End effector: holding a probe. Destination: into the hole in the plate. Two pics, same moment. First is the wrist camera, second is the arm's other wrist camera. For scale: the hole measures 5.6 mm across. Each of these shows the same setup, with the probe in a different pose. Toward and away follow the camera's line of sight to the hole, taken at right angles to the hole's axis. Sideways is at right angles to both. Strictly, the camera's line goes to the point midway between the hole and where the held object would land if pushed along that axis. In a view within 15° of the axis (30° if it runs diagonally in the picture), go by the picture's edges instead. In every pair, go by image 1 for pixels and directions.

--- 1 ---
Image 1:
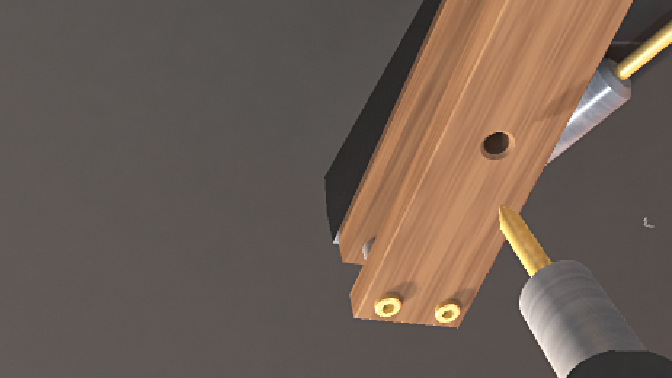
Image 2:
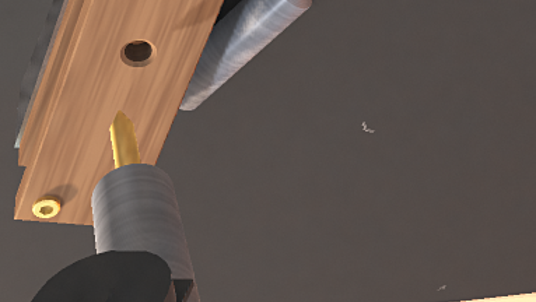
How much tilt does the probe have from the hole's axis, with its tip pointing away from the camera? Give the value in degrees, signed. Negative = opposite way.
+6.0
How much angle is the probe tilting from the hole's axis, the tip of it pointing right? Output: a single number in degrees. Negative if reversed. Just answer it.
-5.8
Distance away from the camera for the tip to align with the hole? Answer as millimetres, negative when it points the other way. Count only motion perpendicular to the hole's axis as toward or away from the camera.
+1
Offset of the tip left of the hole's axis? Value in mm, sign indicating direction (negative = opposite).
+4

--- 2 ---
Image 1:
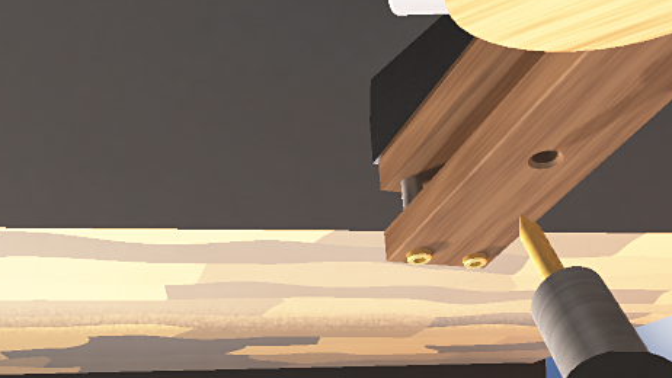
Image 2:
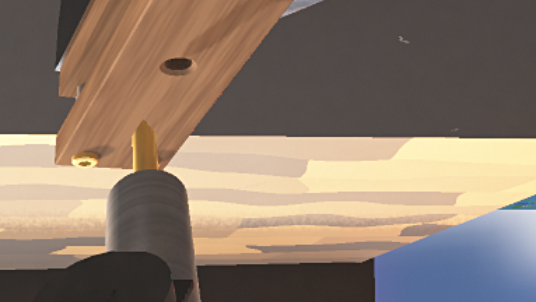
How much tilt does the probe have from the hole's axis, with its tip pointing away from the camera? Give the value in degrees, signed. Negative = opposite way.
+31.9
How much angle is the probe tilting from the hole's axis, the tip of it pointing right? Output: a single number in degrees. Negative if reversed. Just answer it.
-11.6
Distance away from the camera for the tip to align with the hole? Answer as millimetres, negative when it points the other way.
+1
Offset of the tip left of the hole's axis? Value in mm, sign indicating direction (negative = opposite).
+7

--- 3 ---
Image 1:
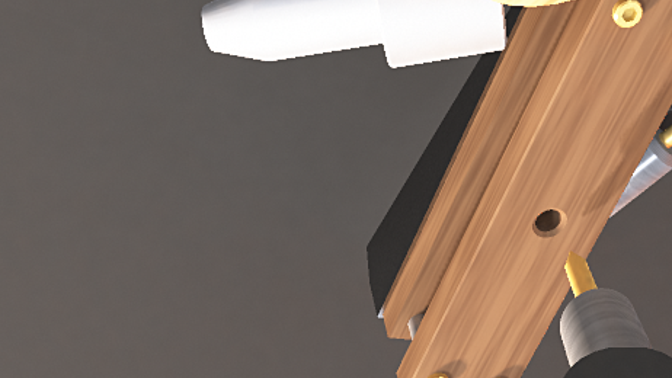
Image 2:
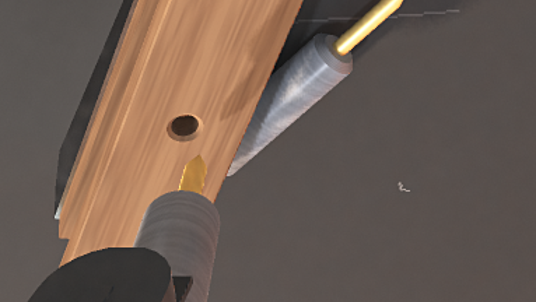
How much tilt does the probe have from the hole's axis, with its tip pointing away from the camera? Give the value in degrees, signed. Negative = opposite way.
+18.7
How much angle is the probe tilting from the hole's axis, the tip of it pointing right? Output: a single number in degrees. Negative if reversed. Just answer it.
+2.7
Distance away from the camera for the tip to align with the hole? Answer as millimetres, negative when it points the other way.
-2
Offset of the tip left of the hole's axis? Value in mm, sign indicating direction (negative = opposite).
-1

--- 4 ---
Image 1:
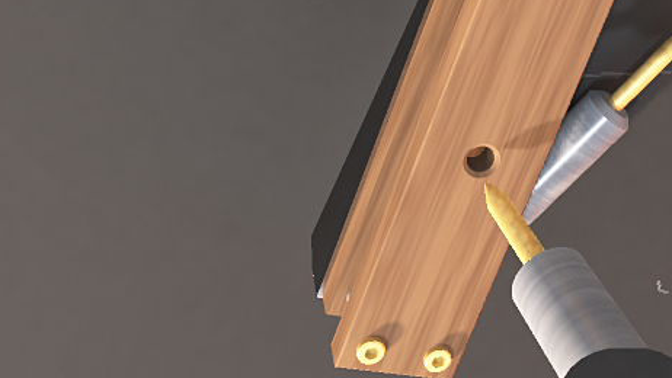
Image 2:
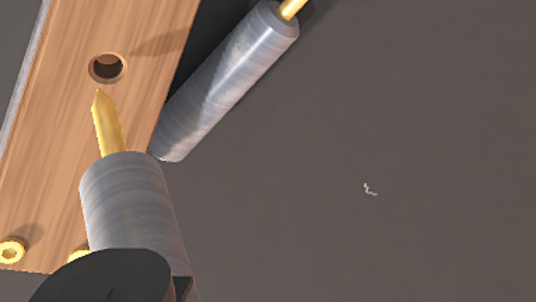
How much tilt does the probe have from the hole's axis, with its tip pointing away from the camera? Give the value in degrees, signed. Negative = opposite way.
-9.7
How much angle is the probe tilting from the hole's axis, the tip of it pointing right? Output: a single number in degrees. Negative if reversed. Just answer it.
-3.1
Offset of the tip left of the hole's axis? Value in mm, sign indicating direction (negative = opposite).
+1

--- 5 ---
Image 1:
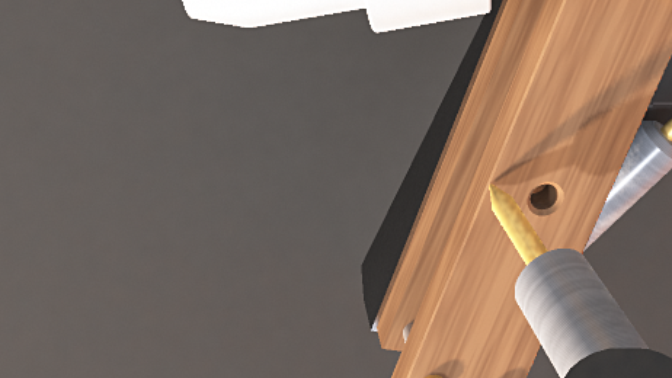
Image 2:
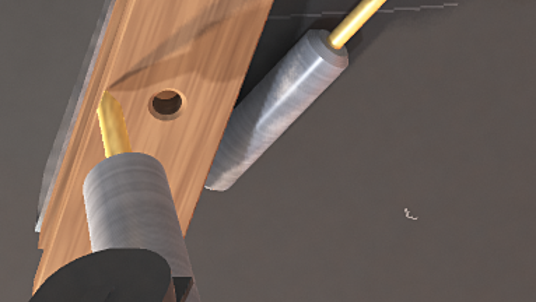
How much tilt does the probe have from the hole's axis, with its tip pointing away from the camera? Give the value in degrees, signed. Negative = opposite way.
-8.8
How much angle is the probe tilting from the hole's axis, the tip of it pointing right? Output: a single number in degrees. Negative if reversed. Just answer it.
-2.1
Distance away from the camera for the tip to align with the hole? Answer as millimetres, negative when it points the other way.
+9
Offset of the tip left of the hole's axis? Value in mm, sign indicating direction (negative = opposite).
+8

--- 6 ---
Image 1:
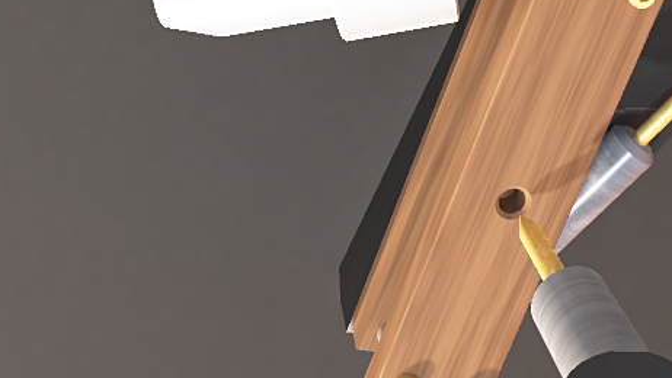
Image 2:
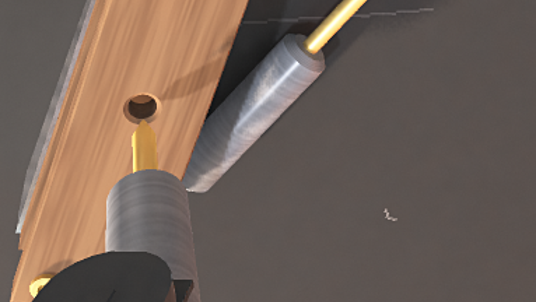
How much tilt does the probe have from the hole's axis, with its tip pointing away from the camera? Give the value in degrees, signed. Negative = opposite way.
0.0
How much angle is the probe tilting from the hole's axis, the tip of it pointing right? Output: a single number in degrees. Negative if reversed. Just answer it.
0.0
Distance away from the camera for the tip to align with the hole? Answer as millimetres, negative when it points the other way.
0
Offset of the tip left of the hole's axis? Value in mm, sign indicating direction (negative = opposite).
0
